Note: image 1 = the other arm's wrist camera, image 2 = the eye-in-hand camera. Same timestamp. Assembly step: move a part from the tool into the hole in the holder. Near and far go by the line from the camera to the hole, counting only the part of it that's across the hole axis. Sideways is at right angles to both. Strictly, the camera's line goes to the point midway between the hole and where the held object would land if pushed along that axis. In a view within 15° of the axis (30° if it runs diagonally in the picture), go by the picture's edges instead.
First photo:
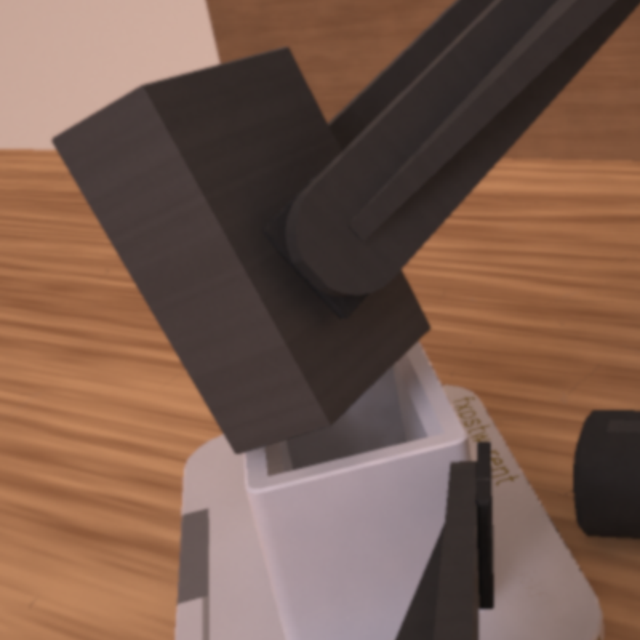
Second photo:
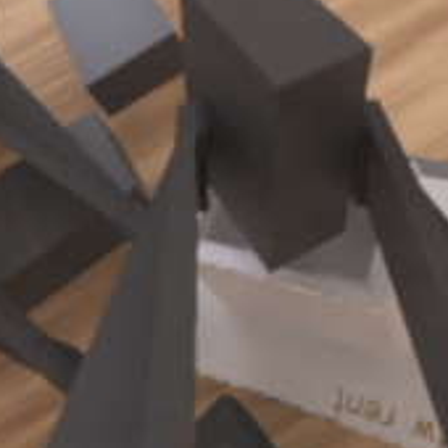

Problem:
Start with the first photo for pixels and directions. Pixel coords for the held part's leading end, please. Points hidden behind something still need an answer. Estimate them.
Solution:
(340, 388)
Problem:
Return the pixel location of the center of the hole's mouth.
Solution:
(341, 395)
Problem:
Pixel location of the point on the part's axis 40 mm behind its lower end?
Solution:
(208, 145)
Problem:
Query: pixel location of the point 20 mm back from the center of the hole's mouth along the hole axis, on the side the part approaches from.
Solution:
(316, 277)
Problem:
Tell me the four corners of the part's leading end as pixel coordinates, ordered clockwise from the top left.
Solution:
(236, 456), (348, 357), (432, 328), (331, 426)
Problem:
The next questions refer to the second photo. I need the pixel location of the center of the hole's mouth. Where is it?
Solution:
(294, 208)
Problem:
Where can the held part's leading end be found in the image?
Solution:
(263, 193)
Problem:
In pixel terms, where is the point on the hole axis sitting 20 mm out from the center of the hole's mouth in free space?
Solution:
(268, 161)
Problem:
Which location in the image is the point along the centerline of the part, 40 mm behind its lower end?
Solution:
(268, 48)
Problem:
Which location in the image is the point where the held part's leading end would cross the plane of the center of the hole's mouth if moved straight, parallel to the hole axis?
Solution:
(268, 202)
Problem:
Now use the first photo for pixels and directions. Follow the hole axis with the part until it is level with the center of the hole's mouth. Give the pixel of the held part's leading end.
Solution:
(345, 411)
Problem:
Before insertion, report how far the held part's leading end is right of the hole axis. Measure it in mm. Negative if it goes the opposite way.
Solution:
0.2
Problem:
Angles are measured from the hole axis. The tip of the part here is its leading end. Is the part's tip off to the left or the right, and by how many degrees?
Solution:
The right, 16°
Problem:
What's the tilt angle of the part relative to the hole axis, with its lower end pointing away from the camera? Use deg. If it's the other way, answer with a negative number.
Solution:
-12
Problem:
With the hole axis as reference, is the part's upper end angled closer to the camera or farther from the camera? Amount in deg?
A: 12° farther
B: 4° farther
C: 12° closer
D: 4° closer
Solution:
A
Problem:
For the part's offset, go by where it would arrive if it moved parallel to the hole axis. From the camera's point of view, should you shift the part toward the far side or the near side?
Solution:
The far side
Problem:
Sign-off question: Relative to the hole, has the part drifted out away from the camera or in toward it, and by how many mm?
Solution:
In toward the camera, 6.0 mm
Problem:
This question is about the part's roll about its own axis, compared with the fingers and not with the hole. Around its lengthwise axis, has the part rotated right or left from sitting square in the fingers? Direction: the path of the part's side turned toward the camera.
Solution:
right
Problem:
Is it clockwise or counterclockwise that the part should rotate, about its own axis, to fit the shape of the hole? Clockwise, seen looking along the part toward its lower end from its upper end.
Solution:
counterclockwise
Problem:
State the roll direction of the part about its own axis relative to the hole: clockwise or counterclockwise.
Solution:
clockwise
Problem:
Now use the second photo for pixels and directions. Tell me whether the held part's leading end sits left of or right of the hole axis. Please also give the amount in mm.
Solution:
left, 4.1 mm
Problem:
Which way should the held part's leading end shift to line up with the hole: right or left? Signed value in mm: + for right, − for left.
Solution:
4.1
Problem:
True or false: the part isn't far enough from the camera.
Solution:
False
